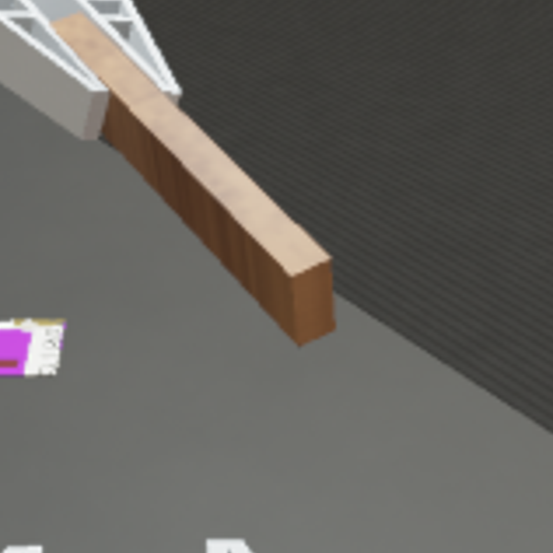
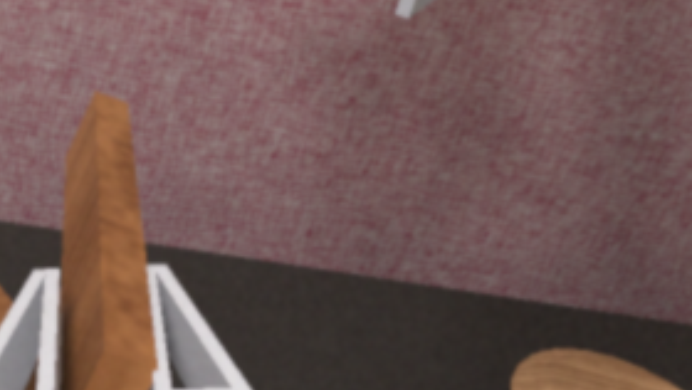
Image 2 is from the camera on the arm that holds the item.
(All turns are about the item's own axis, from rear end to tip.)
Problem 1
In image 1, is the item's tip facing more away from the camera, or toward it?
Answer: toward
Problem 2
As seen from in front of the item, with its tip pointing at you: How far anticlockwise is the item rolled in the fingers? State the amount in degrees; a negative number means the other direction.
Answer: 24.4
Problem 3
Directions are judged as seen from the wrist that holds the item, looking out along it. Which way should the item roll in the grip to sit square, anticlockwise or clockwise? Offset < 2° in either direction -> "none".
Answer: anticlockwise
